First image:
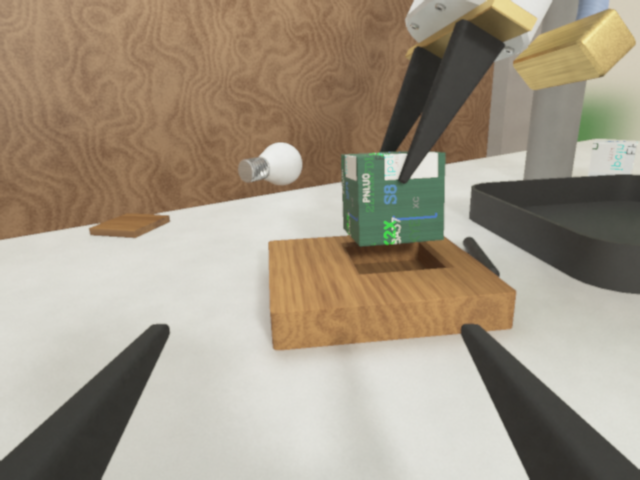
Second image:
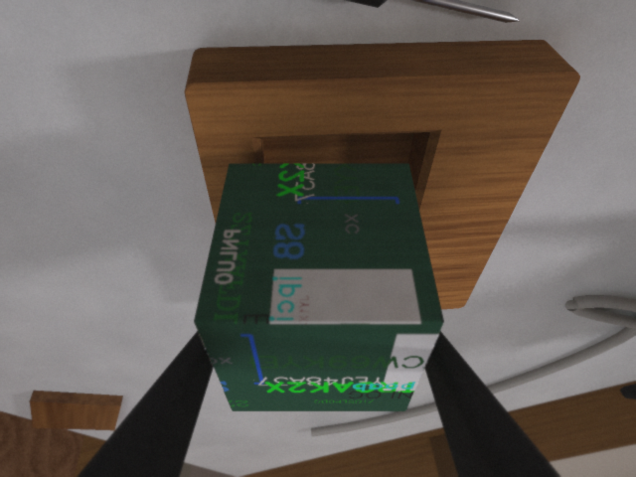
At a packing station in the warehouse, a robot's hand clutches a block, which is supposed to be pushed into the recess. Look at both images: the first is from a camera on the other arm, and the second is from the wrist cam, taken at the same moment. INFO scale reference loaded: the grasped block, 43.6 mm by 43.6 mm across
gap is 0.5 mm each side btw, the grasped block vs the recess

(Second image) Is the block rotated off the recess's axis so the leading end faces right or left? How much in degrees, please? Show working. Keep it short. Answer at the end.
Leading end at [318, 223]
30 mm back along its center line: [318, 318]
If it were straight, that would be at [331, 317]
The difference has a component of 11.9 px left
At about 4.28 px/mm, that's 11.9 / 4.28 = 2.8 mm
Its back end leans asin(2.8 / 30) = 5° that way, so its leading end points right
Answer: right, 5 deg
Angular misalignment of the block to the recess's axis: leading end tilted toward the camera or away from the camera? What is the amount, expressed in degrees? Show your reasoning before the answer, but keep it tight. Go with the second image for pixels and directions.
If it were straight, the block would be seen about 47° from end-on
It's seen about 47° from end-on
Its back end leans 47 - 47 = 0°
Answer: 0 deg
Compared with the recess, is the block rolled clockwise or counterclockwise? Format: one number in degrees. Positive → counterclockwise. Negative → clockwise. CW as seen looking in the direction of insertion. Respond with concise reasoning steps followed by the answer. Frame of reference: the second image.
Across its leading end, its midline runs from [241, 223] to [396, 223]
Matched to the recess, that would run from [241, 222] to [396, 224]
So it's rolled about 1° counterclockwise
Answer: 1
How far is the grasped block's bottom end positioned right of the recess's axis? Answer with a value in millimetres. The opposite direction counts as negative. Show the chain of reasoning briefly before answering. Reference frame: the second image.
Leading end at [318, 223], recess at [342, 202]
Gap along the axis ≈ 8.6 mm
Pushed straight in, it lands at [316, 202]
Its miss has a component of 26.2 px left
Scale that way ≈ 3.39 px/mm
Offset = 26.2 / 3.39 = 7.7 mm
Answer: -7.7
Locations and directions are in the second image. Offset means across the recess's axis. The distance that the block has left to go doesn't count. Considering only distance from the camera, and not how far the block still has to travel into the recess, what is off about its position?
It is too close to the camera
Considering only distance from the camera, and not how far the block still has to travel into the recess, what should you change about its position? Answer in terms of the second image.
Move it farther from the camera
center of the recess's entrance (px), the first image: [392, 254]
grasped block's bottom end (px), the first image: [389, 234]
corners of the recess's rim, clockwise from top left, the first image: [344, 243], [418, 238], [449, 266], [360, 273]
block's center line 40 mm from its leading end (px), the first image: [388, 160]
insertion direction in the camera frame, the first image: [0.04, 0.95, 0.30]
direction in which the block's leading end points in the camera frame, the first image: [0.05, 0.98, 0.21]
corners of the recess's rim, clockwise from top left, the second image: [260, 143], [432, 136], [403, 246], [271, 254]
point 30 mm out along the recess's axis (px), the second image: [358, 286]
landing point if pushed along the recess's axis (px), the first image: [389, 249]
